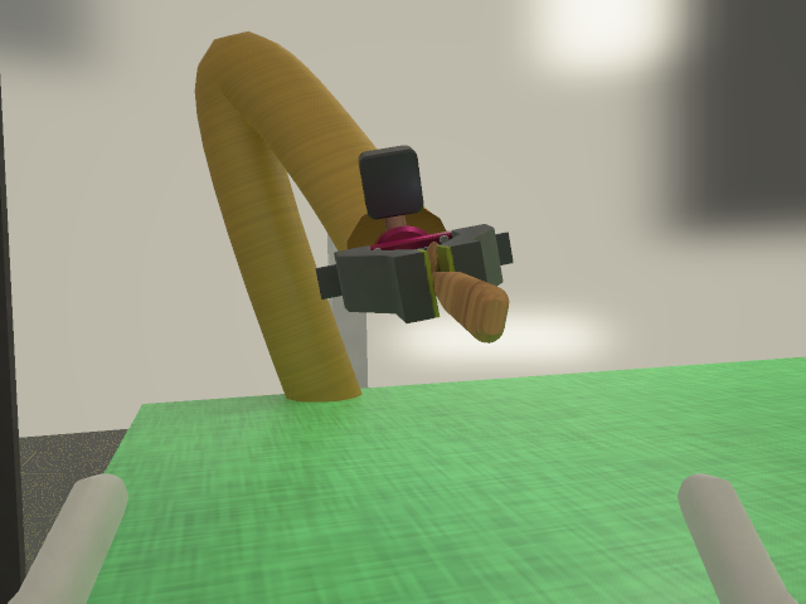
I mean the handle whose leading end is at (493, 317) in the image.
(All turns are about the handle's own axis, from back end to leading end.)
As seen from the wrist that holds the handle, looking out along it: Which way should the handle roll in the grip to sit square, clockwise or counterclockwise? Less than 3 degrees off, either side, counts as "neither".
clockwise
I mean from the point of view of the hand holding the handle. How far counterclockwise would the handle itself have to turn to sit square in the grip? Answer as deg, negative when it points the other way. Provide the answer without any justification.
-21
